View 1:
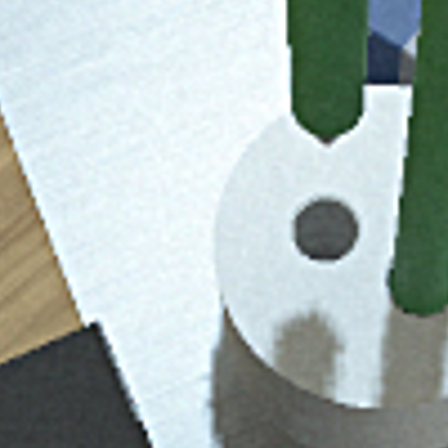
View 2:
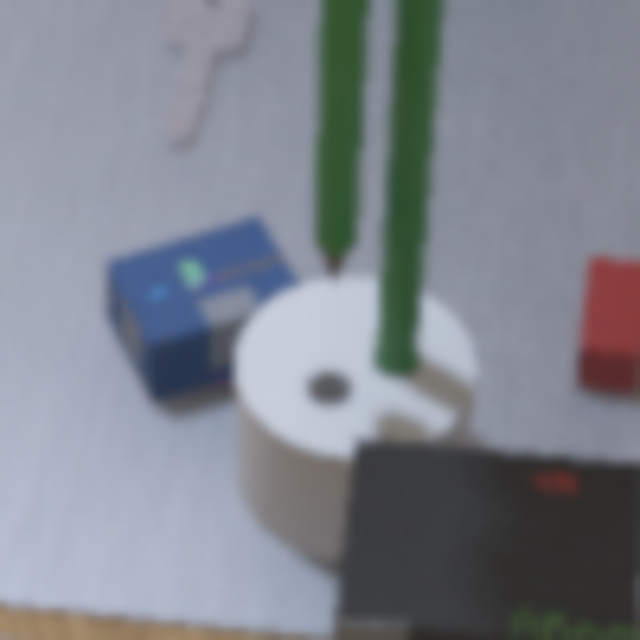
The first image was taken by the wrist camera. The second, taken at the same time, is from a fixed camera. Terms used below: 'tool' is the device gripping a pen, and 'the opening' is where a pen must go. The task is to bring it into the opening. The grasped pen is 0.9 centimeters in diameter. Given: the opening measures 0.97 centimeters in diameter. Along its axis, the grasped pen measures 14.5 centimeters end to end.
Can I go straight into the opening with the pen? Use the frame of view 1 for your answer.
Yes. It's lined up and straight, so guide it straight in.
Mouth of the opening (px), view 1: (325, 229)
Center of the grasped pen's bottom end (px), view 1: (327, 143)
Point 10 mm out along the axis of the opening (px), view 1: (325, 204)
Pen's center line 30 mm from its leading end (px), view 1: (327, 36)
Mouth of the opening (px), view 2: (329, 387)
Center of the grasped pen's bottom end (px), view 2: (333, 282)
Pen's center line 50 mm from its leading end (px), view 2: (341, 95)
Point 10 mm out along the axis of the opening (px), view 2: (330, 354)
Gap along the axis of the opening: 31 mm
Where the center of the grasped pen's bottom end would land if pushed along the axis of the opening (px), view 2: (329, 386)
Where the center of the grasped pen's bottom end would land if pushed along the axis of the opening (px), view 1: (327, 228)
